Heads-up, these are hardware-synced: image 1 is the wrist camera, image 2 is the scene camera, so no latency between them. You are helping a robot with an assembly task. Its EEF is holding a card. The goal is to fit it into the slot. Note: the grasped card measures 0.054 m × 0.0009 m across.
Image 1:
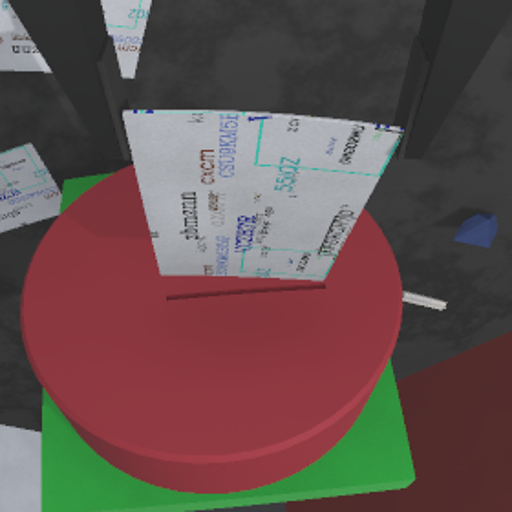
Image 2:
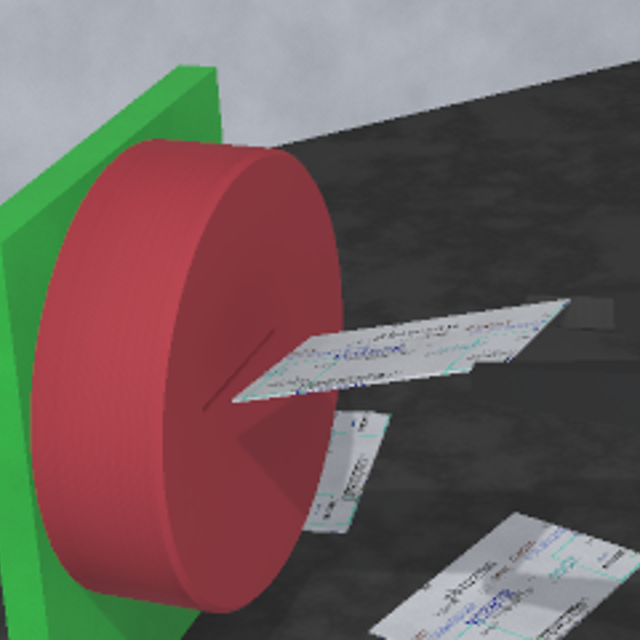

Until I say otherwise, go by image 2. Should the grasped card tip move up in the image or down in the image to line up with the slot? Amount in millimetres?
down, 0.9 mm

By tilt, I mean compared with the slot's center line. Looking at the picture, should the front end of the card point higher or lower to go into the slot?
higher

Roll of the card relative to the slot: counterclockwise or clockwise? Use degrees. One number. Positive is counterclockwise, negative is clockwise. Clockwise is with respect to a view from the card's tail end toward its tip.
-6

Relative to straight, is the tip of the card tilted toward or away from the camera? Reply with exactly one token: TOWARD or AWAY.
AWAY

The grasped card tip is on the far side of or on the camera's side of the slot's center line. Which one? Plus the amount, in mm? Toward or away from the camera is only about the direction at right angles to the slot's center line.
far side, 1.3 mm

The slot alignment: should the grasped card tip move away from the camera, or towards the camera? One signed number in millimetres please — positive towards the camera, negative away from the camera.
1.3

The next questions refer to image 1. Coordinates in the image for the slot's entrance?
(246, 290)

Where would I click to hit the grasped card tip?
(242, 275)

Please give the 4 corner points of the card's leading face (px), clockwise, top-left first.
(164, 272), (319, 278), (319, 280), (164, 275)

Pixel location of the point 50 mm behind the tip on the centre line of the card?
(252, 202)

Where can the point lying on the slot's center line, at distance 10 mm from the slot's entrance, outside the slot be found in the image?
(247, 273)

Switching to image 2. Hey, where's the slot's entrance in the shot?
(241, 368)

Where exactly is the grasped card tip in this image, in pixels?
(272, 368)

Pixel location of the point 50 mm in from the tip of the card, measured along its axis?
(423, 347)

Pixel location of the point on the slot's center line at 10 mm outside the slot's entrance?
(272, 371)

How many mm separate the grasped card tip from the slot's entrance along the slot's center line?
9.3 mm

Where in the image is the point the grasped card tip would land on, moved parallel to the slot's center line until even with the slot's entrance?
(243, 365)

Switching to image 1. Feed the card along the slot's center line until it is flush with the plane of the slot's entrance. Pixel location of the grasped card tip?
(242, 291)
